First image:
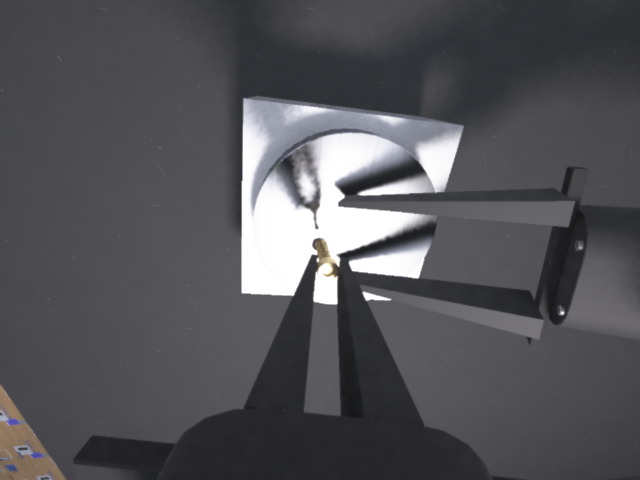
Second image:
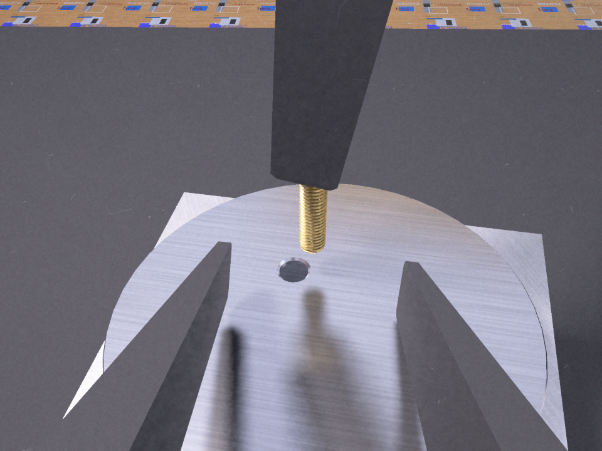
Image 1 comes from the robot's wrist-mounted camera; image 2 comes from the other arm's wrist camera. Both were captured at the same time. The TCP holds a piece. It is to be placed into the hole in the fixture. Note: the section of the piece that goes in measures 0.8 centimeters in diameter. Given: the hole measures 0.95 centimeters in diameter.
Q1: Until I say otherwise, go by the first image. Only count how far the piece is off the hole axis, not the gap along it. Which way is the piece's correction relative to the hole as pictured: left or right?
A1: Left
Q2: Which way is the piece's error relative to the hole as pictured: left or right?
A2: Right
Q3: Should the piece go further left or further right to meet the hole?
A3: left
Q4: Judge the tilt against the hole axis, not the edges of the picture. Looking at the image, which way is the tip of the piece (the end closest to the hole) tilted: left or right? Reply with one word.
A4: left
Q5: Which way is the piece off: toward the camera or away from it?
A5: Toward the camera, 6.1 mm.
